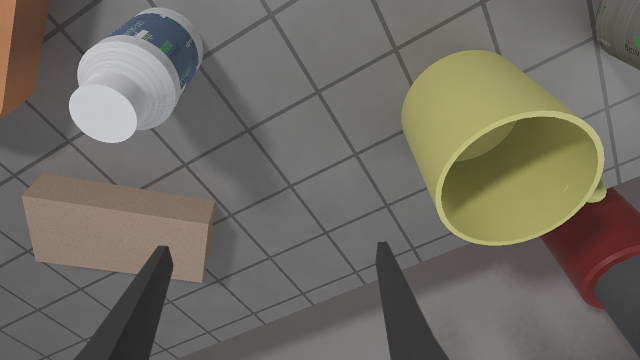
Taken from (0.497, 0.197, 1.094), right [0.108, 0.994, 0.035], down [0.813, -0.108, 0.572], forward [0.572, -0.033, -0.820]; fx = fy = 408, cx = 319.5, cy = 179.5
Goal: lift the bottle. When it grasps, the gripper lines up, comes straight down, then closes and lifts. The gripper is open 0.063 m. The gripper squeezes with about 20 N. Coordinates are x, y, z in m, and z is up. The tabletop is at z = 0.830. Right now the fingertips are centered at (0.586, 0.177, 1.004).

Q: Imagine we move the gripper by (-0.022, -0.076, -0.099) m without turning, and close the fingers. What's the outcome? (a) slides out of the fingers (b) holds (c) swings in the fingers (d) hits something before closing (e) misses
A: b
